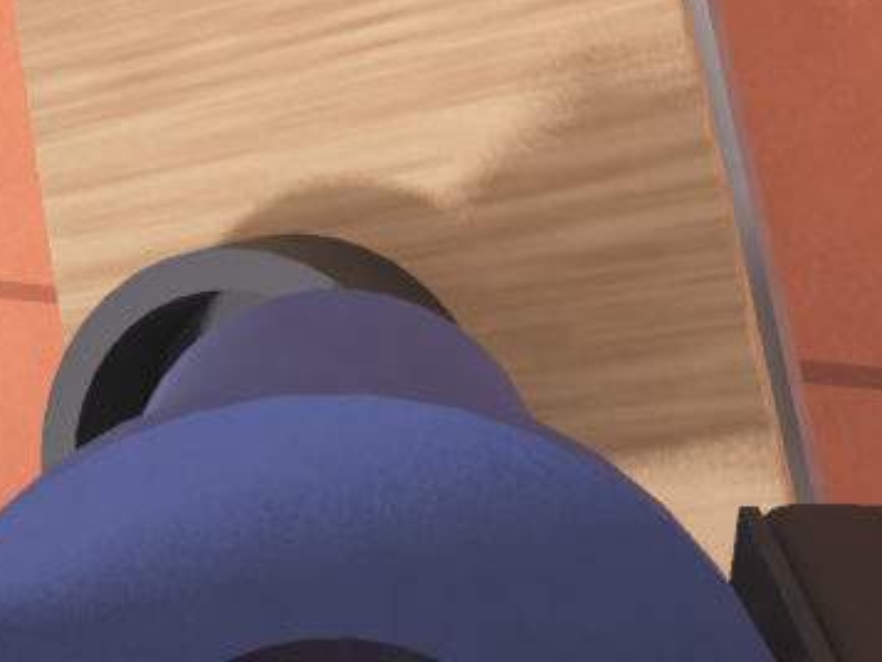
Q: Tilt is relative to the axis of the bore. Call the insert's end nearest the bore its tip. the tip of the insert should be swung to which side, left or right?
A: right
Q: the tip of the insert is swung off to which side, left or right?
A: left
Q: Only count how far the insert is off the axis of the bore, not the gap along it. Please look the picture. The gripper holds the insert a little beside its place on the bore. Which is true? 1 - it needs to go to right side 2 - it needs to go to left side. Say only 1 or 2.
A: 2
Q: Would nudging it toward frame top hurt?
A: Yes
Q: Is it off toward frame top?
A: Yes
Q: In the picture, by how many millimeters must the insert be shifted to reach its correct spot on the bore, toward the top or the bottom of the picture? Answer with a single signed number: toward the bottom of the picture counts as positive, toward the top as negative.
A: +3.7 mm
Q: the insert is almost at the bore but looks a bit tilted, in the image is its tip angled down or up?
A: its tip is angled up.
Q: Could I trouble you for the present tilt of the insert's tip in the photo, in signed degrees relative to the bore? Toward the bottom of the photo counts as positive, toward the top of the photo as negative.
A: -7°
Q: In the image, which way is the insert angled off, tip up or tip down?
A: Tip up
